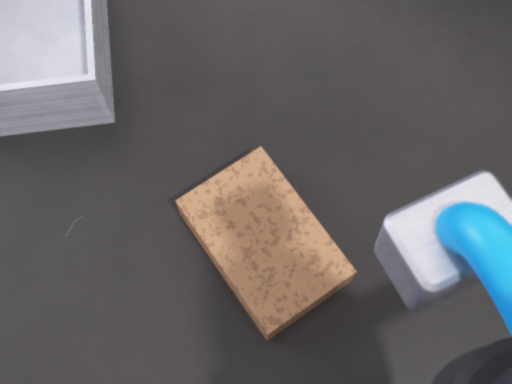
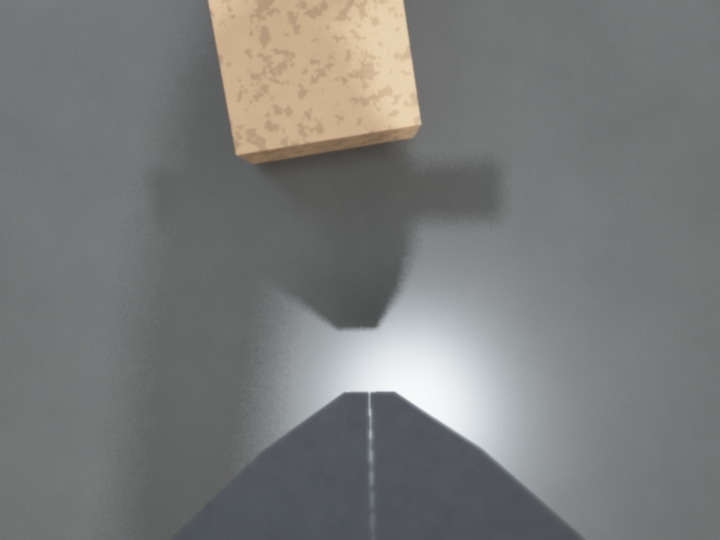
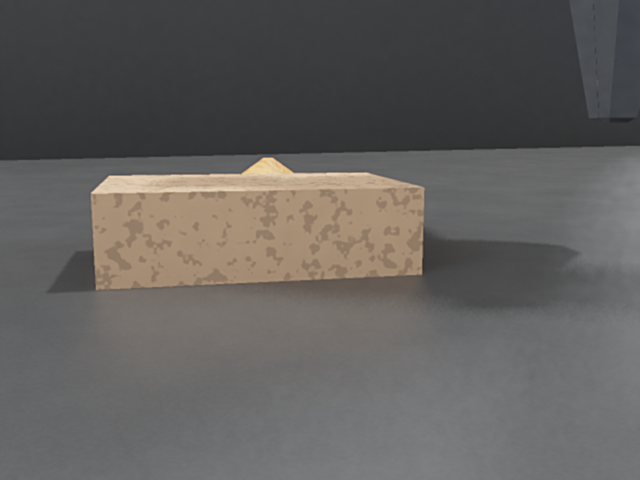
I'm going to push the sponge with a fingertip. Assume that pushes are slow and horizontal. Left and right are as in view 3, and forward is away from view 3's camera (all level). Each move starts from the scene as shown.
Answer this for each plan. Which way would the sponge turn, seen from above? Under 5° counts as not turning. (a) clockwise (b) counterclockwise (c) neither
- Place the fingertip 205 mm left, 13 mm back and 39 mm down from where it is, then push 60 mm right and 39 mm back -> b
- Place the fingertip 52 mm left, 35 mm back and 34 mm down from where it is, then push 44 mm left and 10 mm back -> a
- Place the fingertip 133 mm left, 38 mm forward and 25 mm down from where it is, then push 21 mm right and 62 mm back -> a
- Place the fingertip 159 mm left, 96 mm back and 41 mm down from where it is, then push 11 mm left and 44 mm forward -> a
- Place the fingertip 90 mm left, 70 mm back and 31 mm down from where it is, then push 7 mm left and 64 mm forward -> b
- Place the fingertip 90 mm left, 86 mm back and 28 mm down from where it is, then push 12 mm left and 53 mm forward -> b
